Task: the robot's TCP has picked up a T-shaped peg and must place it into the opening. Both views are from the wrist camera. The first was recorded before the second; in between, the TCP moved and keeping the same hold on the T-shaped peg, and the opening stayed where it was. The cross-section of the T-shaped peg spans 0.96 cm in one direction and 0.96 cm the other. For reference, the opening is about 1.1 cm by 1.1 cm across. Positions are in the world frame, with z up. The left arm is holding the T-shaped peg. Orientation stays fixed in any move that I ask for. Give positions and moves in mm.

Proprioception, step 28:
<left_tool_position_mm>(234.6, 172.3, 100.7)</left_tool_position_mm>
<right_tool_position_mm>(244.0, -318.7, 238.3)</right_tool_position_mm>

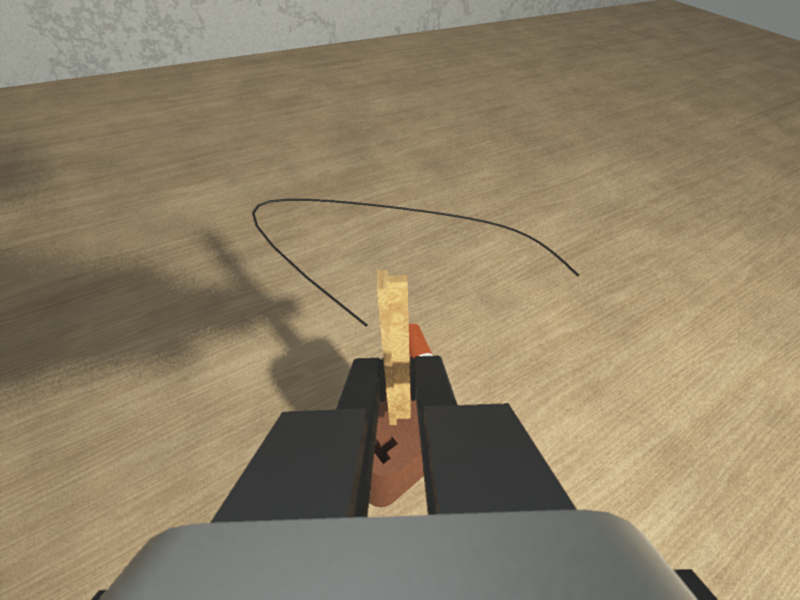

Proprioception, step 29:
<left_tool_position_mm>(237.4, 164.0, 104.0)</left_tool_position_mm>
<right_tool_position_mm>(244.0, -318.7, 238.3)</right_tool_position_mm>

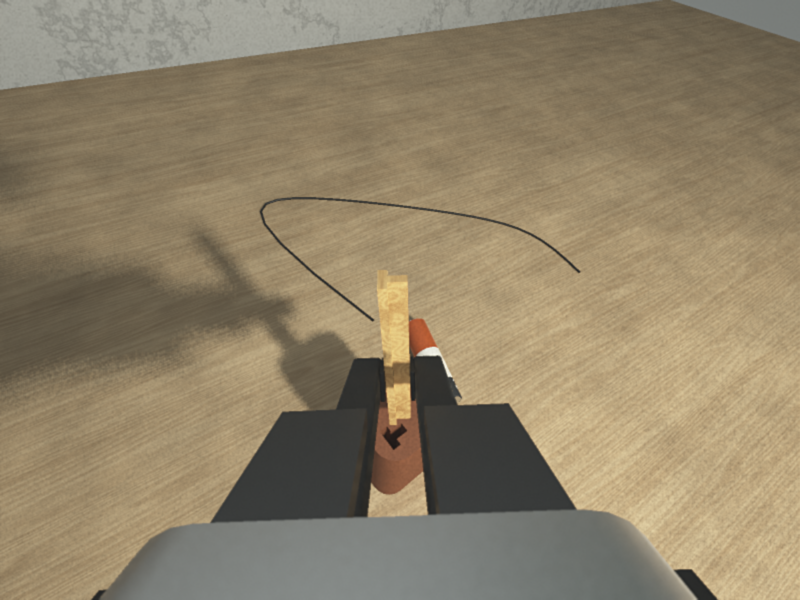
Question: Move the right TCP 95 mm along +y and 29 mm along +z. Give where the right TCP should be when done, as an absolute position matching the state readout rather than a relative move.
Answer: (244.0, -223.7, 267.3)
